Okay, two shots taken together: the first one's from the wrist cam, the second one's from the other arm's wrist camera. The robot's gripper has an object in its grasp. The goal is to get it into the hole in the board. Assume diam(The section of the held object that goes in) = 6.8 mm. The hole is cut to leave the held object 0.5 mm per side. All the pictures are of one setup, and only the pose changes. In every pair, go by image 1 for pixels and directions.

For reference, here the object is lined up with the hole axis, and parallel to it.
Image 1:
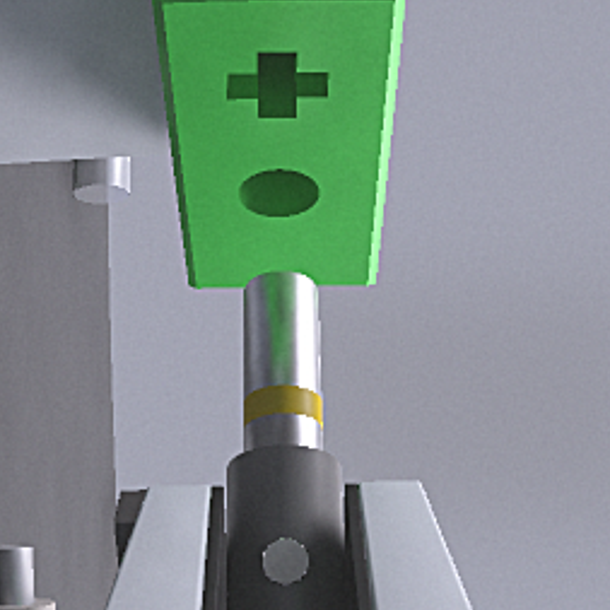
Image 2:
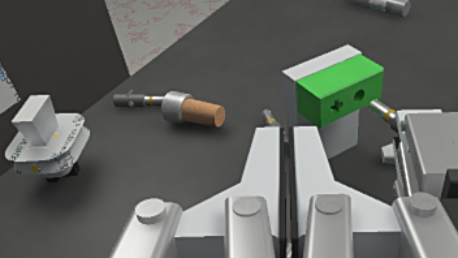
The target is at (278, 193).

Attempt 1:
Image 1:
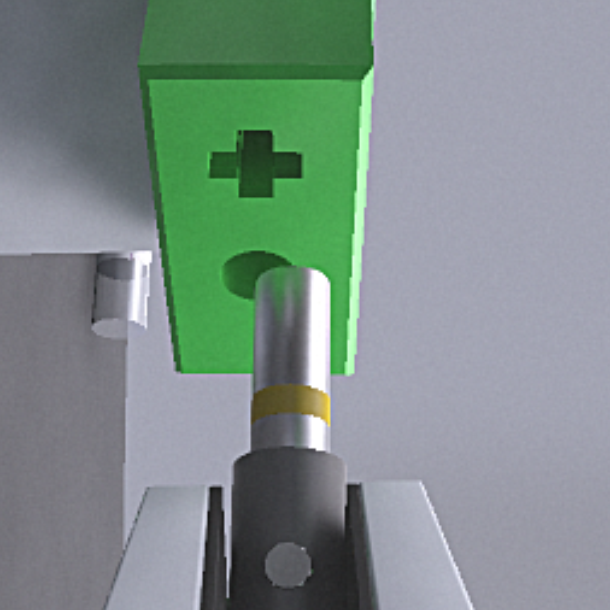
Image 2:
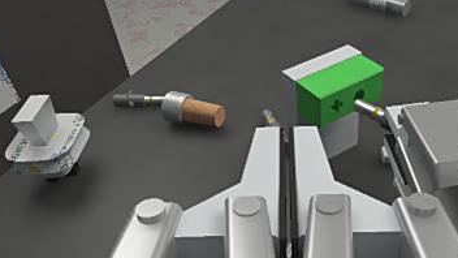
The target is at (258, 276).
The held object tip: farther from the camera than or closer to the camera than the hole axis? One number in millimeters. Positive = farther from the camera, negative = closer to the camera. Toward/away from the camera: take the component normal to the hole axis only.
-10.0

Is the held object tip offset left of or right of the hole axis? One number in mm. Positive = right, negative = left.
3.3

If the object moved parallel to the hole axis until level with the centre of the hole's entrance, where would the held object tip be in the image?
(295, 208)

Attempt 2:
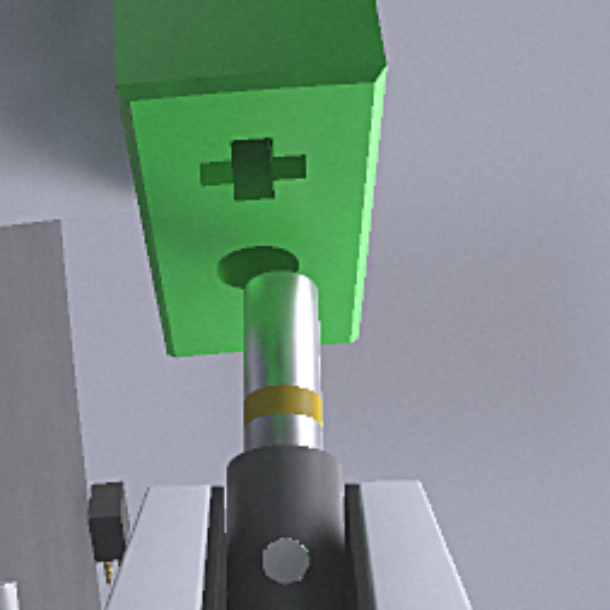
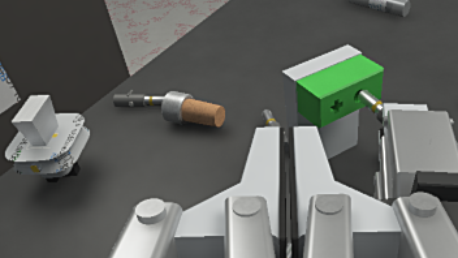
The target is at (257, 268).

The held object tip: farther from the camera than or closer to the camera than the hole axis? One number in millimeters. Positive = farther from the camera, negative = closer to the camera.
-0.1

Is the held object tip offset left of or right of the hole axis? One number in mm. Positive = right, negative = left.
1.9

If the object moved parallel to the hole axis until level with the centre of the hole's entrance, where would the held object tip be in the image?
(277, 265)

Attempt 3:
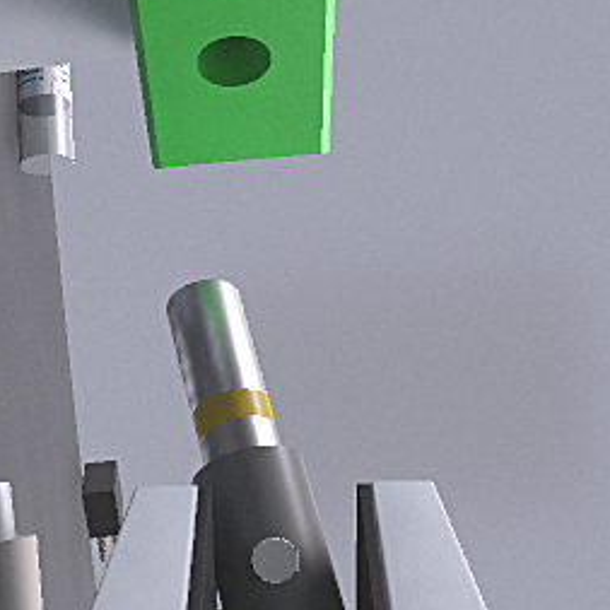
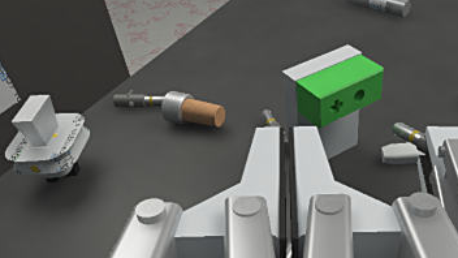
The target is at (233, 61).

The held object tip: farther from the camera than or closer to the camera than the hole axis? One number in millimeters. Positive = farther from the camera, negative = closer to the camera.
0.9

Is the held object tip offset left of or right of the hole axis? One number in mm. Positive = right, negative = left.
-5.2

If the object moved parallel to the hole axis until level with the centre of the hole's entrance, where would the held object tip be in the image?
(183, 72)

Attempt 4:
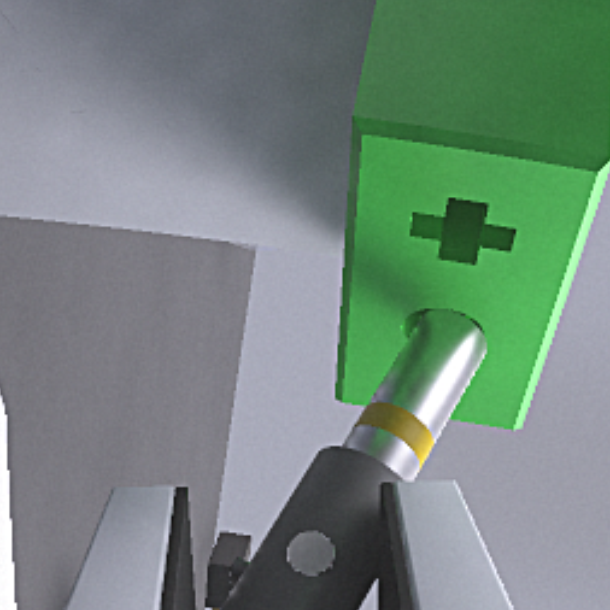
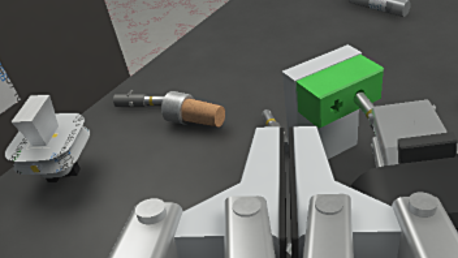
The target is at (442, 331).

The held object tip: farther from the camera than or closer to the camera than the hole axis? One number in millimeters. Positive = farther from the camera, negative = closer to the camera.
-1.8

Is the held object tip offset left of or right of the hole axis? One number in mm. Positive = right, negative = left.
1.1

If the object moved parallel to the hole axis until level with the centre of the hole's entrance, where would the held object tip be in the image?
(456, 322)
